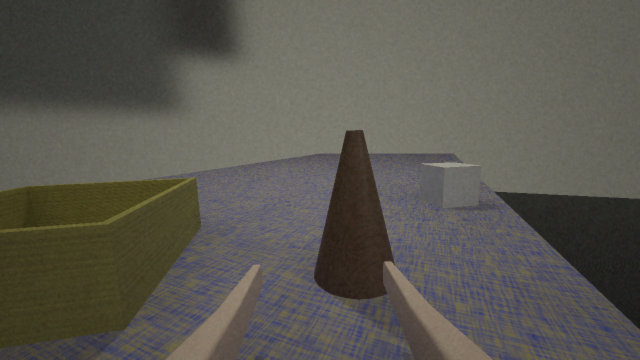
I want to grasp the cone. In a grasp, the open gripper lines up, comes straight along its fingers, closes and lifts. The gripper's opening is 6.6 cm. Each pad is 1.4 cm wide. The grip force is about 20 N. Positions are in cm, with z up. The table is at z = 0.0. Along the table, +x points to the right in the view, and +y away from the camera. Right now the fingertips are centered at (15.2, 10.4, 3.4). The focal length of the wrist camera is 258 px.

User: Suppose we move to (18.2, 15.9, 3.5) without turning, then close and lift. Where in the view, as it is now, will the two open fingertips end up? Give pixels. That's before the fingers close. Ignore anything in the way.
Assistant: (317, 235) and (404, 232)

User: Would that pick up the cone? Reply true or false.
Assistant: true
